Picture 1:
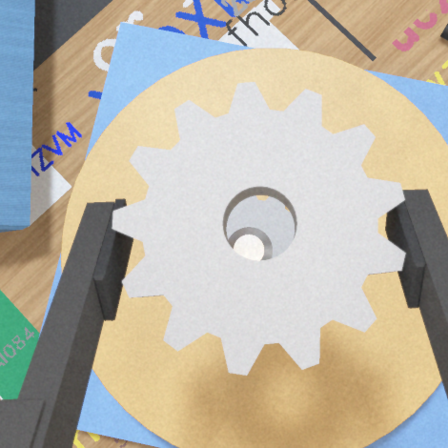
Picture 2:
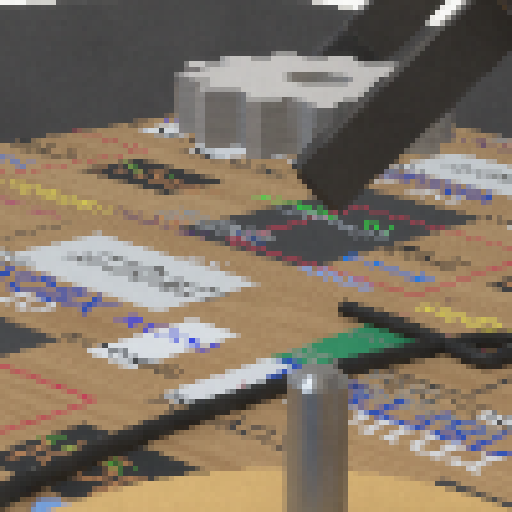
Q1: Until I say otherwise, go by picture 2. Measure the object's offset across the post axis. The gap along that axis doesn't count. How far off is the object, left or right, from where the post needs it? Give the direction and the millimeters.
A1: 0.9 mm left

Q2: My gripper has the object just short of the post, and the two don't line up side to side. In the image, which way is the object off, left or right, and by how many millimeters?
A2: Left, 0.9 mm

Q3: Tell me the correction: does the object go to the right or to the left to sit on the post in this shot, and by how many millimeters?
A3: To the right, 0.9 millimeters

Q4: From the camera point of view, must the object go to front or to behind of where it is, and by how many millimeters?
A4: To front, 3.1 mm

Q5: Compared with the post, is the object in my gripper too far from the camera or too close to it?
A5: It's too far from the camera.

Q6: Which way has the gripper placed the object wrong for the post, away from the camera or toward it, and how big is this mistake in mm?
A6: Away from the camera, 3.1 mm.
